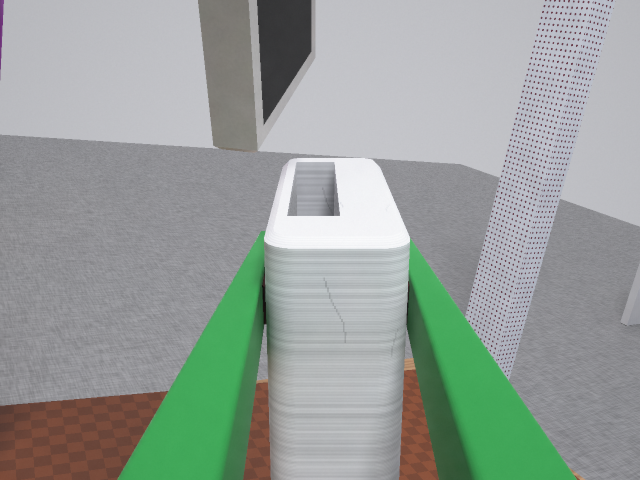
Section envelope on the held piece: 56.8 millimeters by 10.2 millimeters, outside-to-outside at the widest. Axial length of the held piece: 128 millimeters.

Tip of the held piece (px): [271, 100]
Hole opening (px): [314, 184]
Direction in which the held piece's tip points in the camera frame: [0.00, 0.80, 0.59]
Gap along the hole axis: 20.7 mm
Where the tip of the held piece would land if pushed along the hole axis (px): [273, 180]
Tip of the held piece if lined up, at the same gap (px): [314, 102]
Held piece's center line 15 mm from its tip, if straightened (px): [270, 39]

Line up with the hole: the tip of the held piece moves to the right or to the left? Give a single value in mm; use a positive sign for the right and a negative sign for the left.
10.8

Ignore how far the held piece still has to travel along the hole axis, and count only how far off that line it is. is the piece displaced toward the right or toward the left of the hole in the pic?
toward the left

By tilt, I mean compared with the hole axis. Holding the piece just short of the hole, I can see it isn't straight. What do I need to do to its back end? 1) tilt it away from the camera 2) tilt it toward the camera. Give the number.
1

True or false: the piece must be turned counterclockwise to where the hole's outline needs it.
True

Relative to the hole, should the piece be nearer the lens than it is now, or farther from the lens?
Nearer

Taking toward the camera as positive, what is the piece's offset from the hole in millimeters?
-5.0 mm
